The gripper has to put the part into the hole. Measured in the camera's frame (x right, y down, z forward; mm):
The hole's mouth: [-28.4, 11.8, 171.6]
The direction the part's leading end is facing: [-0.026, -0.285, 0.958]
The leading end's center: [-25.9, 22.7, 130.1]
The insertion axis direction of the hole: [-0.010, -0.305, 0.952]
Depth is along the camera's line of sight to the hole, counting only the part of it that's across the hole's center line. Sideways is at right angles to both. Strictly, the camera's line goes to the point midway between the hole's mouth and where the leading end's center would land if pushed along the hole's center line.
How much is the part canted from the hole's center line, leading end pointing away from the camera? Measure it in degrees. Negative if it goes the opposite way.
1
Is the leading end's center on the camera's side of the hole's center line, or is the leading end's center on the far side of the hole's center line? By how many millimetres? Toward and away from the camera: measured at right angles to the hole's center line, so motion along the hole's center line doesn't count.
2.9 mm to the camera's side
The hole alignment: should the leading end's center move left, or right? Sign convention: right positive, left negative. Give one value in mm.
-1.0
